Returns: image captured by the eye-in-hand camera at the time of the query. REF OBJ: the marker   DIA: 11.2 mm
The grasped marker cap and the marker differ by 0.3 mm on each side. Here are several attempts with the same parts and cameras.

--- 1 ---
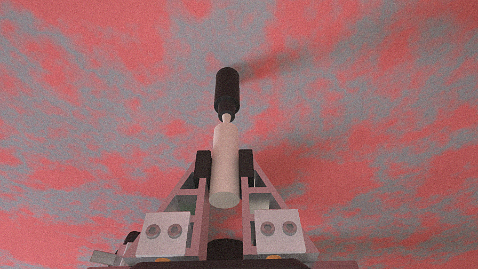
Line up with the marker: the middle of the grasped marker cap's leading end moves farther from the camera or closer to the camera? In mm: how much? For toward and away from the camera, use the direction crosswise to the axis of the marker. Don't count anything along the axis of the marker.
0.0 mm
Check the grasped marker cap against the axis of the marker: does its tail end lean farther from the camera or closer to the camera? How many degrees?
0 degrees
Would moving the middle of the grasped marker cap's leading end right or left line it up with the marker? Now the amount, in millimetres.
0.0 mm

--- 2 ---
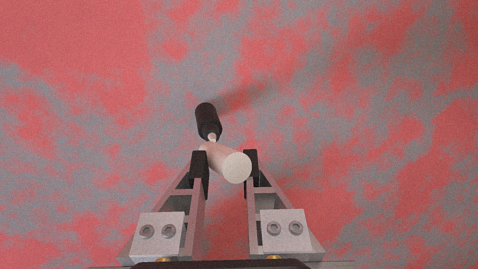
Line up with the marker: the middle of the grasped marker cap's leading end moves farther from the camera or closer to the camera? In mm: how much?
2.0 mm closer
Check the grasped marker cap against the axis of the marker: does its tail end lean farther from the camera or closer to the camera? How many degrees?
17 degrees closer
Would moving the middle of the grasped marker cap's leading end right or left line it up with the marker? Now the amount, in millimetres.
4.0 mm right

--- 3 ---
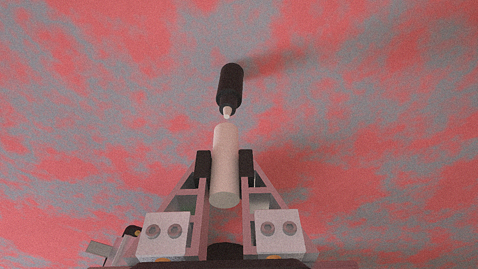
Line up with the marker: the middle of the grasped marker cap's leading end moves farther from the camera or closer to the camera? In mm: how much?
4.1 mm closer
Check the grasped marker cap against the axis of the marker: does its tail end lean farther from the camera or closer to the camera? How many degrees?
2 degrees farther
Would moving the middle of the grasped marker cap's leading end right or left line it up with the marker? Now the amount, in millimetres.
0.8 mm left

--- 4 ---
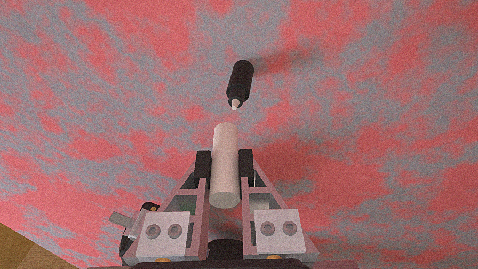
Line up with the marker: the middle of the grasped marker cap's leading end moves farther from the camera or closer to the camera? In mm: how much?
4.3 mm farther
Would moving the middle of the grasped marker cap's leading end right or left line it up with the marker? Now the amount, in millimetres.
1.3 mm right

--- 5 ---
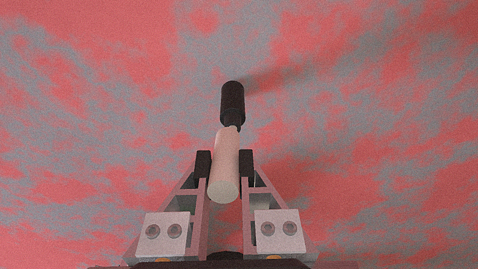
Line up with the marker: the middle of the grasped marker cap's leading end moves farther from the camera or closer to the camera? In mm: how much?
1.0 mm farther
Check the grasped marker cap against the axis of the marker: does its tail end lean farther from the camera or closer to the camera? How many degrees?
9 degrees closer
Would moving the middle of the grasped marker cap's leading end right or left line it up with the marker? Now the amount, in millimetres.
2.8 mm right

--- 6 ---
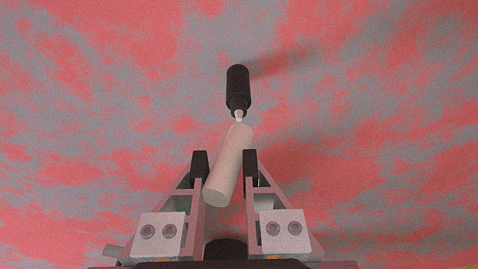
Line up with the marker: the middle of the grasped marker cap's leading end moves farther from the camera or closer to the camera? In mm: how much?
0.4 mm farther
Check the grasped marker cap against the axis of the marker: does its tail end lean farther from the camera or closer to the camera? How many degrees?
1 degree closer
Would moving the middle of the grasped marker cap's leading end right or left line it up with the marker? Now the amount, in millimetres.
1.4 mm left

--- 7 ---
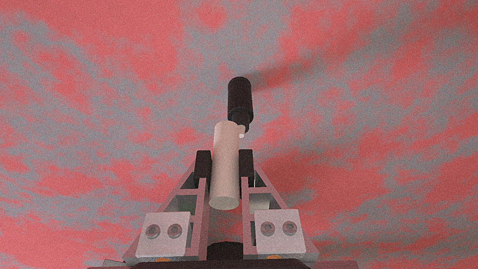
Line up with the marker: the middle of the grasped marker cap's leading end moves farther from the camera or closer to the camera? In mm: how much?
6.7 mm farther
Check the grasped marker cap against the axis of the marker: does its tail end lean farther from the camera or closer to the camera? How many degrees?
6 degrees farther
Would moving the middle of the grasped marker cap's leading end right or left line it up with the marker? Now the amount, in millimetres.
8.2 mm right

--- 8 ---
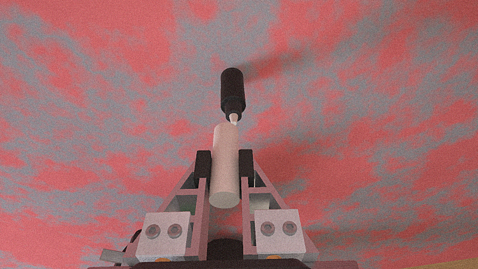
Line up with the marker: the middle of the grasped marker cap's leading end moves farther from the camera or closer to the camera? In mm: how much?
3.1 mm farther
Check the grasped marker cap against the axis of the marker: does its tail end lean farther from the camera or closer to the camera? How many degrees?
1 degree closer
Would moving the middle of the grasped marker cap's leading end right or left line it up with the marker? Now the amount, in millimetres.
4.7 mm right
